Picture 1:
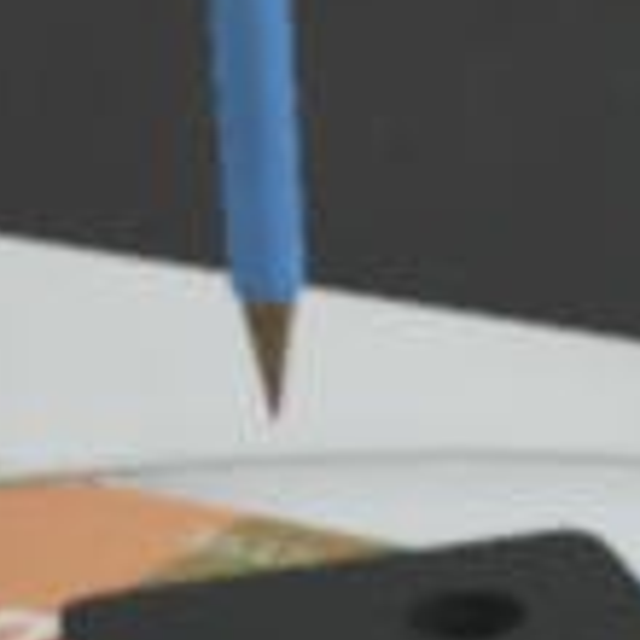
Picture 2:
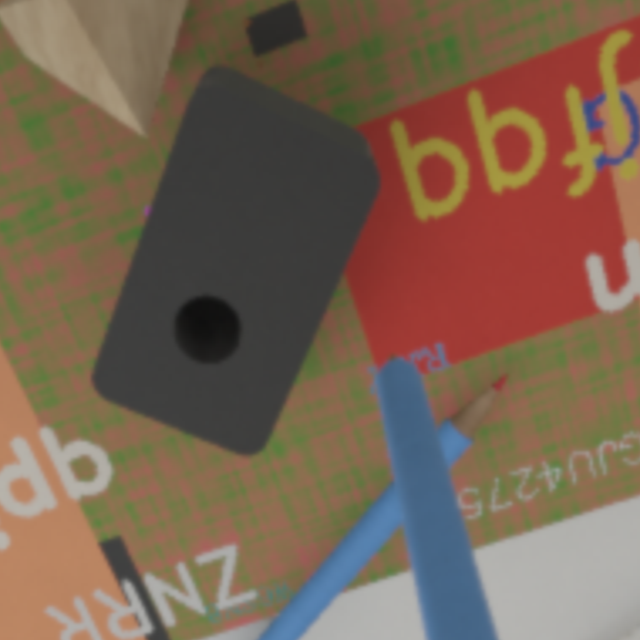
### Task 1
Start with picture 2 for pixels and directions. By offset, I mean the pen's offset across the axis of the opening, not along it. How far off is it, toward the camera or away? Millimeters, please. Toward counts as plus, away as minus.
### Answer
-2.0 mm

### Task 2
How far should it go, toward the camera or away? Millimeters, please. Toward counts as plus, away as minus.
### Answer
+2.0 mm

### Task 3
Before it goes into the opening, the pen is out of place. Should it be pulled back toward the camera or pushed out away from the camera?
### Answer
Pulled back

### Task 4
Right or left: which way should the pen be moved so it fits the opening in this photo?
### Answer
left

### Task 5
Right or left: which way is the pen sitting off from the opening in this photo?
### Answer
right

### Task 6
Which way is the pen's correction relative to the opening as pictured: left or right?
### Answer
Left
